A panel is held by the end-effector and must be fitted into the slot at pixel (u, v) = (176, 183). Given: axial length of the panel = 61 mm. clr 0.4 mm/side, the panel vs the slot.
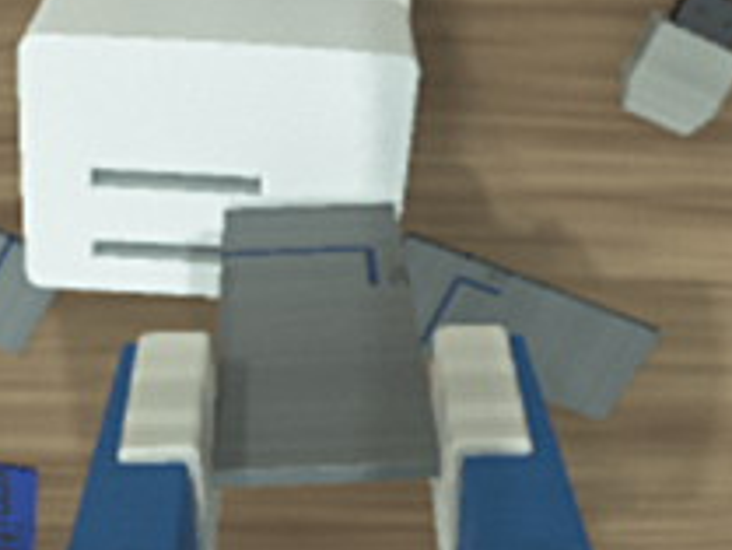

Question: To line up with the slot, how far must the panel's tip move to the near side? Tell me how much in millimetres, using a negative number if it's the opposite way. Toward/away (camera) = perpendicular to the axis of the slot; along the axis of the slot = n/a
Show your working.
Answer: Tip at [309, 211], slot at [176, 183]
Gap along the axis ≈ 5.4 mm
Pushed straight in, it lands at [308, 194]
Its miss has a component of 0.8 px to the far side
Scale that way ≈ 5.72 px/mm
Offset = 0.8 / 5.72 = 0.1 mm
Answer: +0.1
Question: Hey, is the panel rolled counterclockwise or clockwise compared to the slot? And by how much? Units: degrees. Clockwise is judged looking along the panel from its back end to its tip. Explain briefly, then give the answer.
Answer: Across its tip, its midline runs from [223, 215] to [394, 208]
Matched to the slot, that would run from [223, 207] to [394, 216]
So it's rolled about 6° counterclockwise
Answer: 6° counterclockwise
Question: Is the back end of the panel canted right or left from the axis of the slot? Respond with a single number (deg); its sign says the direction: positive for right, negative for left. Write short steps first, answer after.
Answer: Tip at [309, 211]
50 mm back along its center line: [323, 415]
If it were straight, that would be at [310, 414]
The difference has a component of 12.5 px right
At about 8.39 px/mm, that's 12.5 / 8.39 = 1.5 mm
Its back end leans asin(1.5 / 50) = 2° that way, so its tip points left
Answer: +2
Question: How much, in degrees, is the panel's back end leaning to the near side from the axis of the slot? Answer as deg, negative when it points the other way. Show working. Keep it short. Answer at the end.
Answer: Tip at [309, 211]
50 mm back along its center line: [323, 415]
If it were straight, that would be at [310, 414]
The difference has a component of 0.3 px to the near side
At about 6.68 px/mm, that's 0.3 / 6.68 = 0.0 mm
Its back end leans asin(0.0 / 50) = 0° that way
Answer: 0
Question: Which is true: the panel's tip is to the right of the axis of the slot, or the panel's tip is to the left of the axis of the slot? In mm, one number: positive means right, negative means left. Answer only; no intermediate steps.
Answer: +20.5
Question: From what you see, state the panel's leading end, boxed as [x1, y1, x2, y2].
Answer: [222, 201, 394, 222]
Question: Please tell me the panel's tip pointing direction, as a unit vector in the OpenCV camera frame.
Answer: [-0.04, -0.62, 0.78]
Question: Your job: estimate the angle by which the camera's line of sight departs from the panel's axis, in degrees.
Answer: 29
